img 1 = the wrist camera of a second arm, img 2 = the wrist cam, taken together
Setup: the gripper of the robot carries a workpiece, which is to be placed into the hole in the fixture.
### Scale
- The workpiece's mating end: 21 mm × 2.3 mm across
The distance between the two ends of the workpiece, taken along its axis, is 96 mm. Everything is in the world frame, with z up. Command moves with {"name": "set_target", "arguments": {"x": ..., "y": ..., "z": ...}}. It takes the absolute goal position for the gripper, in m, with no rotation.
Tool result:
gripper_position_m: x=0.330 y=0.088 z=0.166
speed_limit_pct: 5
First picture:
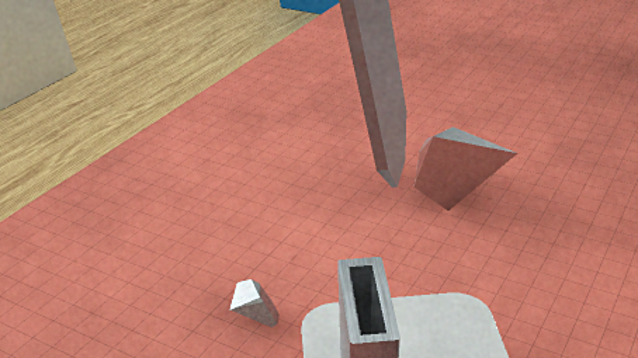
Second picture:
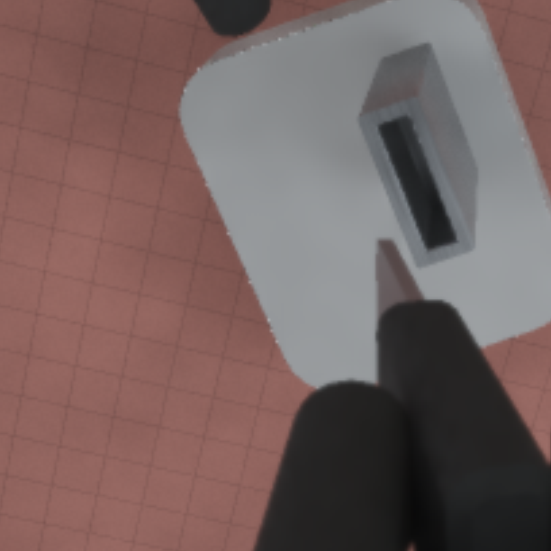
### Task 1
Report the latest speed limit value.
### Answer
5%
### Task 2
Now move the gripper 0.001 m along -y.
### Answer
{"name": "set_target", "arguments": {"x": 0.330, "y": 0.087, "z": 0.166}}
